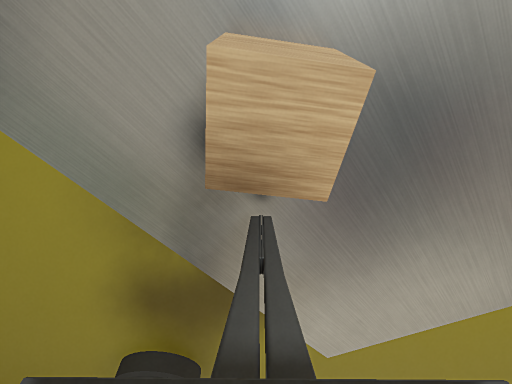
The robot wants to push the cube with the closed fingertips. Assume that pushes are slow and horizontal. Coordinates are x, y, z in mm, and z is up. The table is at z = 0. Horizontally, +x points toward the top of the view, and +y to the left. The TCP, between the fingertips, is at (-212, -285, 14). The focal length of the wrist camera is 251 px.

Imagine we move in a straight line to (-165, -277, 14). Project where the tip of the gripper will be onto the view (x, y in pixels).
(242, 140)

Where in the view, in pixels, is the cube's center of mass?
(274, 113)

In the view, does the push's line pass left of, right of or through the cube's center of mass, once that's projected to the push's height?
Left of it

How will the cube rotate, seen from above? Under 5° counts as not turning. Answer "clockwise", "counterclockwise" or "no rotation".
clockwise
